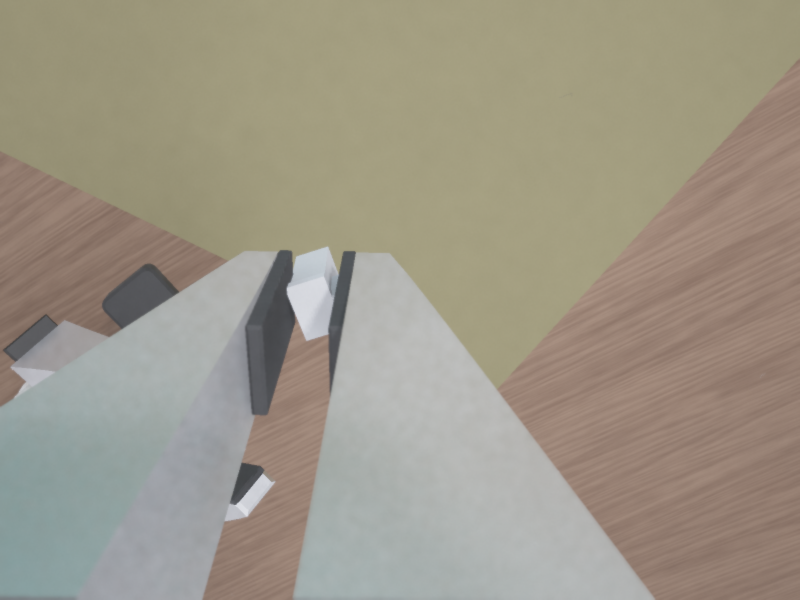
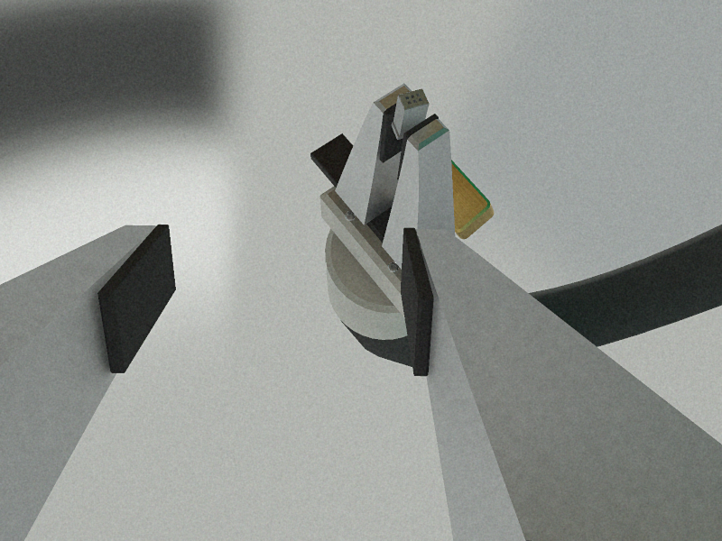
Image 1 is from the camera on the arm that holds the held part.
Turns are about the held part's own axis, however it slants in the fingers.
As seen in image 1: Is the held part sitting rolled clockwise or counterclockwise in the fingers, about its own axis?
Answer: Counterclockwise

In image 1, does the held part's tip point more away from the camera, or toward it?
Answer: Away

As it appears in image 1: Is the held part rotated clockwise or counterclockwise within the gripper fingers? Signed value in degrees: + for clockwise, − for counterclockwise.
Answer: -18

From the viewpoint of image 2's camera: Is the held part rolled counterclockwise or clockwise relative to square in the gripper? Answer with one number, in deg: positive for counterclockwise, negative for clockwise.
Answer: -18
